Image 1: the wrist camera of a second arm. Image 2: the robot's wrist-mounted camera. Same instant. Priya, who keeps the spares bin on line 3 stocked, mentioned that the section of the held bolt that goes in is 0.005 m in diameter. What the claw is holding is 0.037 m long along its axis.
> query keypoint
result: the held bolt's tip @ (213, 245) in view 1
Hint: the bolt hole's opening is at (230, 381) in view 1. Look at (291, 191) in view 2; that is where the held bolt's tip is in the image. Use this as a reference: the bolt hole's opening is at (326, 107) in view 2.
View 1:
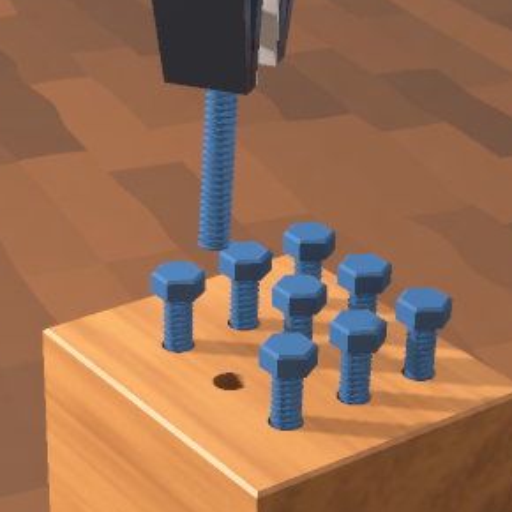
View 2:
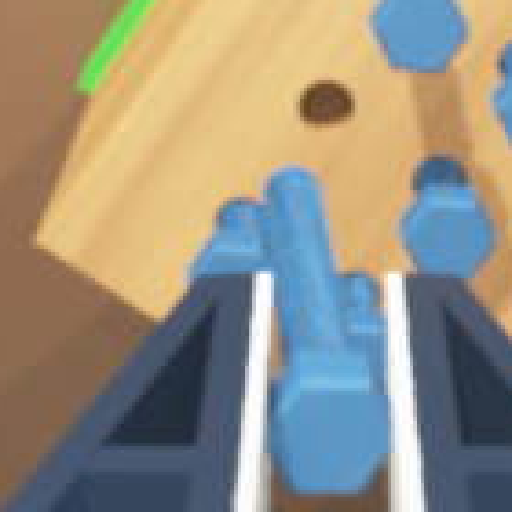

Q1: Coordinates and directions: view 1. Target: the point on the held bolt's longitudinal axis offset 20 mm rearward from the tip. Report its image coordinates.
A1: (220, 118)
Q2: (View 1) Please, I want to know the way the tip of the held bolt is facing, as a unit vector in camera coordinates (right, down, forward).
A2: [-0.05, 0.90, 0.43]
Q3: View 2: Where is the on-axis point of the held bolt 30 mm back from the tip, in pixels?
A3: (321, 382)
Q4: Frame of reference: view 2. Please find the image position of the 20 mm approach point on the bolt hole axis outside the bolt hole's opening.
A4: (326, 190)
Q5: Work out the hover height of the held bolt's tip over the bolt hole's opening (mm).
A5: 25.1 mm
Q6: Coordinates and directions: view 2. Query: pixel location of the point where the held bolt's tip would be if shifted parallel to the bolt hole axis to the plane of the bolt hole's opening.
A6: (297, 86)
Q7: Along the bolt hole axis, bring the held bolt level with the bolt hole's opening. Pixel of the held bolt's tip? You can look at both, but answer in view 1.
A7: (211, 387)
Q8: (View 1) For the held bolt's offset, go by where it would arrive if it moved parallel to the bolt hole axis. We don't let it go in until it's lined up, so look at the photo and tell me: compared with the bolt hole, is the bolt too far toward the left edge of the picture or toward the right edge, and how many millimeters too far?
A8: Toward the left edge, 2.9 mm
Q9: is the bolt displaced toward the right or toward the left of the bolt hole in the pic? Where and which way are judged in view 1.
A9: toward the left
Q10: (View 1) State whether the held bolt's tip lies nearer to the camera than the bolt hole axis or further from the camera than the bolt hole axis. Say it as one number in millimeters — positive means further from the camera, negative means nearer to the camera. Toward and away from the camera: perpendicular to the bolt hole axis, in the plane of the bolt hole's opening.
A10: -2.0
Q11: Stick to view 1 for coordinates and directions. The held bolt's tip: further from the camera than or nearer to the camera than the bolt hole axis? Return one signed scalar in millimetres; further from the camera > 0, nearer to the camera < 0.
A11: -2.0
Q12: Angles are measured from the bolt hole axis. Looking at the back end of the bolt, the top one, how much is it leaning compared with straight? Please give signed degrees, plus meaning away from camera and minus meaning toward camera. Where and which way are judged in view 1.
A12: +5°
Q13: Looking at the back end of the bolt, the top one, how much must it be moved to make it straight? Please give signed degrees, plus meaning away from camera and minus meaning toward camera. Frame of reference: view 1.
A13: -5°
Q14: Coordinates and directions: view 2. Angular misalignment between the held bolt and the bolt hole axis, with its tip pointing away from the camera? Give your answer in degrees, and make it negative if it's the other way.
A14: 0
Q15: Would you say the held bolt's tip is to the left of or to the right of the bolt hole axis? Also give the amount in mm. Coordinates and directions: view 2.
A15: Left, 2.9 mm
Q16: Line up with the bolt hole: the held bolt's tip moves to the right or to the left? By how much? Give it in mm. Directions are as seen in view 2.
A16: Right, 2.9 mm
